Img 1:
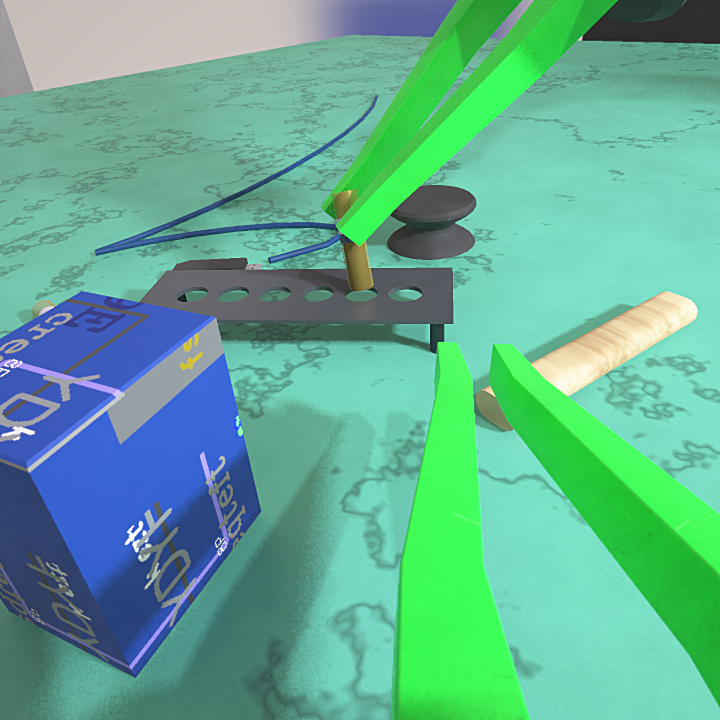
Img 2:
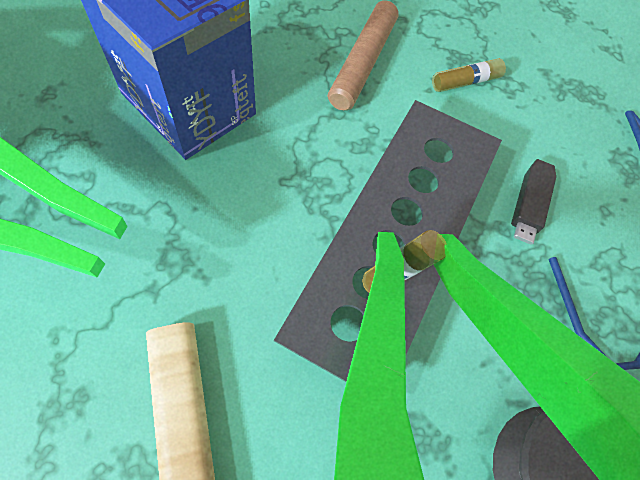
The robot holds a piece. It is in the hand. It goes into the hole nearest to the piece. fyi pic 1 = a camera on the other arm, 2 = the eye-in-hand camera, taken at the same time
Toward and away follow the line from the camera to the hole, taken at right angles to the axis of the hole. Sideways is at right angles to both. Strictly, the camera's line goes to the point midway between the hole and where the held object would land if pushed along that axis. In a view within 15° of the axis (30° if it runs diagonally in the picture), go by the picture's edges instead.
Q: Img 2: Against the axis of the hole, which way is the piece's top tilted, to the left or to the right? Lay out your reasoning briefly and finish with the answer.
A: Leading end at (373, 283)
30 mm back along its center line: (423, 251)
If it were straight, that would be at (392, 248)
The difference has a component of 29.3 px to the right
At about 3.5 px/mm, that's 29.3 / 3.5 = 8.4 mm
Its top leans asin(8.4 / 30) = 16° that way, so its leading end points to the left
Answer: right
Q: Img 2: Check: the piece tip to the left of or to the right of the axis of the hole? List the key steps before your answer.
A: Leading end at (373, 283), hole at (370, 282)
Gap along the axis ≈ 1.5 mm
Pushed straight in, it lands at (372, 284)
Its miss has a component of 3.0 px to the right
Scale that way ≈ 2.89 px/mm
Offset = 3.0 / 2.89 = 1.0 mm
Answer: right
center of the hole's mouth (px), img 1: (360, 293)
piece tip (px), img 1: (361, 288)
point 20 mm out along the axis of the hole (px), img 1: (357, 243)
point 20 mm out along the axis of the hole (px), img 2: (381, 260)
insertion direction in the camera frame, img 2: [-0.09, 0.43, 0.90]
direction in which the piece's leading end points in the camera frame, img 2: [-0.40, 0.39, 0.83]
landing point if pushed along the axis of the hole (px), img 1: (361, 292)
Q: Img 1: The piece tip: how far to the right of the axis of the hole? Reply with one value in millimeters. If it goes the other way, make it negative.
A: +0.4
